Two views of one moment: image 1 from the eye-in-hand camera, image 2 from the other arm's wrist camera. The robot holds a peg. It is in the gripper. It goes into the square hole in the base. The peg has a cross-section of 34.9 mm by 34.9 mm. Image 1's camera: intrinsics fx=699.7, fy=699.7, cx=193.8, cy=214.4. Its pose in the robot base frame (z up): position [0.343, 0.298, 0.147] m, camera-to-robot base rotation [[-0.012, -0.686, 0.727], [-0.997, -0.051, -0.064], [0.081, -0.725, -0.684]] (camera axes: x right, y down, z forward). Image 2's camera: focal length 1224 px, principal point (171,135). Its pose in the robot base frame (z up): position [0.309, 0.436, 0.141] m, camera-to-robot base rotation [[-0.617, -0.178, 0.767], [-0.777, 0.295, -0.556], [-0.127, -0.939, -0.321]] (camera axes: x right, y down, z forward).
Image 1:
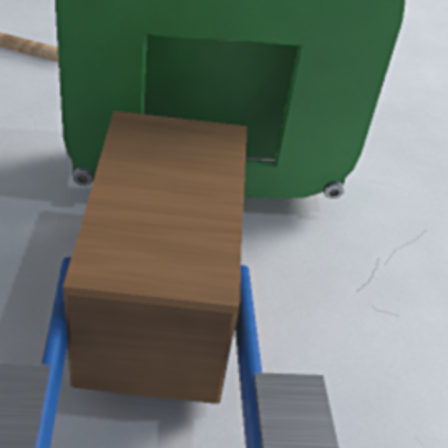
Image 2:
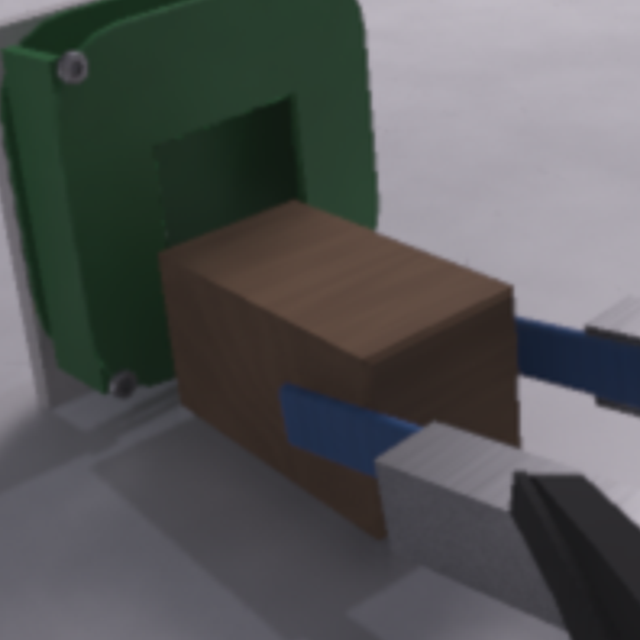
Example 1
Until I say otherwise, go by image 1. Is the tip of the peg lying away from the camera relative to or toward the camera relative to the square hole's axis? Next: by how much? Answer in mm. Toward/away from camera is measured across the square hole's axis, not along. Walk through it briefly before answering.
Image 1: tip at (176,168), square hole at (215,105)
Image 2: tip at (235,299), square hole at (237,205)
Let g be the gap along the axis, d the offset away from image 1's camera, and s the offset to the right in image 1
s ≈ -11.2 mm
In image 1 it looks 16.4 mm out along the axis: 0.57 g + 0.82 d + 0.04 s = 16.4
In image 2 it looks 19.2 mm across the axis (down is positive): 0.78 d - 0.63 s = 19.2
Solving: g = 7.2 mm, d = 15.6 mm
Answer: Away, 15.6 mm
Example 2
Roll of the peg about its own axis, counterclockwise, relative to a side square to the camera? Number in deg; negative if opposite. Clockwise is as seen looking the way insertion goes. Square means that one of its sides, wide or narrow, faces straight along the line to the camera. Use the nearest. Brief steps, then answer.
Across its tip, its midline runs from (118,161) to (234,174)
Square to the camera, that would run from (118,158) to (234,177)
So it's rolled about 3° counterclockwise
Answer: 3
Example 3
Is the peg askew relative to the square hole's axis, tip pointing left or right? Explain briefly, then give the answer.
Tip at (176,168)
50 mm back along its center line: (154,305)
If it were straight, that would be at (174,308)
The difference has a component of 19.9 px left
At about 4.4 px/mm, that's 19.9 / 4.4 = 4.5 mm
Its back end leans asin(4.5 / 50) = 5° that way, so its tip points right
Answer: Right
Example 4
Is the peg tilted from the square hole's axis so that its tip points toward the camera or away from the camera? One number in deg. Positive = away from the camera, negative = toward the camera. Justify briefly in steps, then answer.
If it were straight, the peg would be seen about 40° from end-on
It's seen about 39° from end-on
Its back end leans 40 - 39 = 1° toward the camera, so its tip points away from the camera
Answer: 1
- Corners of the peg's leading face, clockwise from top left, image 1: (118,112), (242,126), (228,217), (117,204)
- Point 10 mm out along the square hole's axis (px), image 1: (216,127)
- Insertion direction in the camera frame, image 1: [-0.01, -0.69, 0.73]
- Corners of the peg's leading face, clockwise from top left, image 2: (160,254), (287,205), (302,340), (181,396)
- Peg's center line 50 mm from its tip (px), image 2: (398,385)
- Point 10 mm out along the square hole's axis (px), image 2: (269,215)
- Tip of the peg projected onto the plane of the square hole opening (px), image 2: (213,290)
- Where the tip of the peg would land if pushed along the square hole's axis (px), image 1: (176,152)
